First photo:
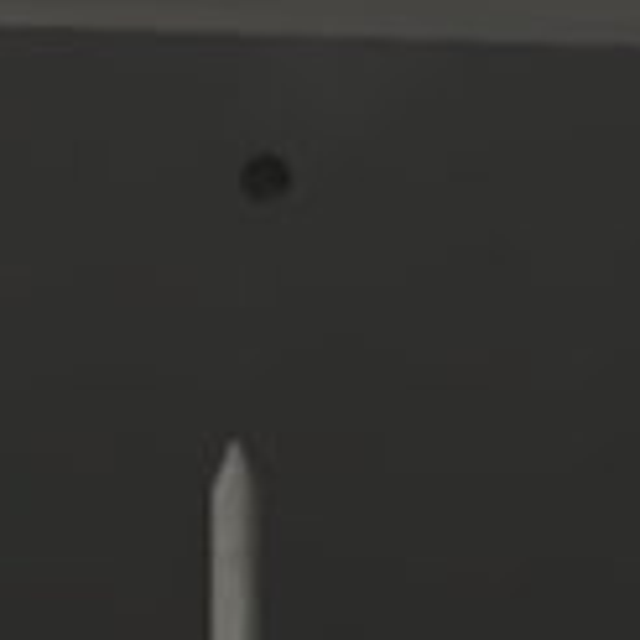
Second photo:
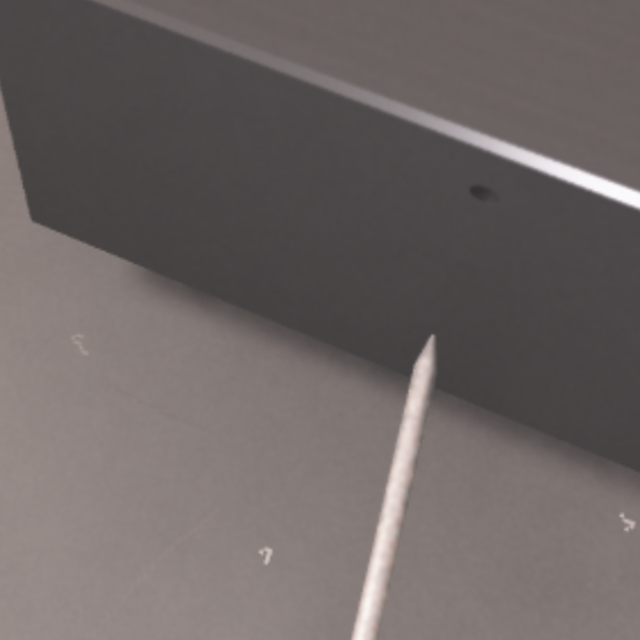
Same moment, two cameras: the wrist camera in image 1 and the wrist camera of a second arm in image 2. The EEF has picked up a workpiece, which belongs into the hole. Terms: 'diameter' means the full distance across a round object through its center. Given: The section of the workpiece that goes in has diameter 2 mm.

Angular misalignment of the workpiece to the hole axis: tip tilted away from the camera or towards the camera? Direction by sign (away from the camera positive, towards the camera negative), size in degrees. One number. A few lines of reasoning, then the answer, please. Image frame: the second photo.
If it were straight, the workpiece would be seen about 68° from end-on
It's seen about 67° from end-on
Its tail end leans 68 - 67 = 1° towards the camera, so its tip points away from the camera
=> 1
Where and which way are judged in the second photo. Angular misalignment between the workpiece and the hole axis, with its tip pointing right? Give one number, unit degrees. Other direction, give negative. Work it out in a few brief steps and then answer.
Tip at [433, 335]
20 mm back along its center line: [382, 560]
If it were straight, that would be at [345, 548]
The difference has a component of 38.6 px right
At about 12.62 px/mm, that's 38.6 / 12.62 = 3.1 mm
Its tail end leans asin(3.1 / 20) = 9° that way, so its tip points left
=> -9
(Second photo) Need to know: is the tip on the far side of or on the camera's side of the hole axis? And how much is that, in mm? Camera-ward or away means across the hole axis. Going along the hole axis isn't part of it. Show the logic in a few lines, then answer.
The second photo: tip at [433, 335], hole at [484, 194]
The first photo: tip at [235, 445], hole at [265, 178]
Let g be the gap along the axis, d the offset away from the second photo's camera, and s the offset to the right in the second photo
s ≈ 0.6 mm
In the second photo it looks 12.8 mm out along the axis: 0.89 g + 0.45 d = 12.8
In the first photo it looks 10.9 mm out along the axis: 0.54 g + 0.83 d - 0.11 s = 10.9
Solving: g = 11.5 mm, d = 5.7 mm
=> far side, 5.7 mm
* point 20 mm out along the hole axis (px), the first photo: [203, 462]
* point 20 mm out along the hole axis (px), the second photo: [399, 399]
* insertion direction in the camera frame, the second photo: [0.42, -0.80, 0.43]
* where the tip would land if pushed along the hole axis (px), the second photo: [479, 223]
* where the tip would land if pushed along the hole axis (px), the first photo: [268, 283]
